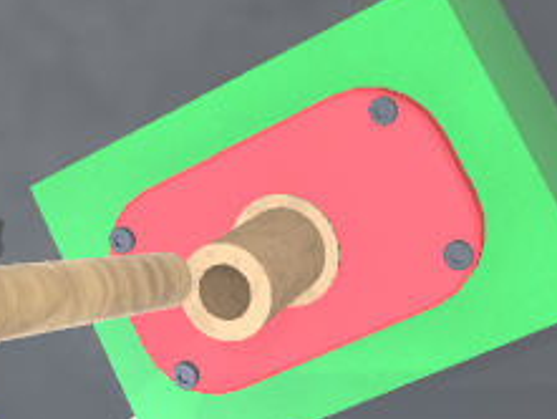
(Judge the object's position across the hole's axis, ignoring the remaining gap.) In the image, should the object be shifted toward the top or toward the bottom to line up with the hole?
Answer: Toward the bottom
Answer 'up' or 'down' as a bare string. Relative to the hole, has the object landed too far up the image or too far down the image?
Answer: up
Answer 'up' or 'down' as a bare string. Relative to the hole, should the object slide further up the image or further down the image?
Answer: down
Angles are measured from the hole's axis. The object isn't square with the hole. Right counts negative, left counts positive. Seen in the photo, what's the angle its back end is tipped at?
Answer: -1.9°
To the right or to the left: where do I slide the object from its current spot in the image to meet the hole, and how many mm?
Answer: To the right, 7.1 mm
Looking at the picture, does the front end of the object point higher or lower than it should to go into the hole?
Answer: lower
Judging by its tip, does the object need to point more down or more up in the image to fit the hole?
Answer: up
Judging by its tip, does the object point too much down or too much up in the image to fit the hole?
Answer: down
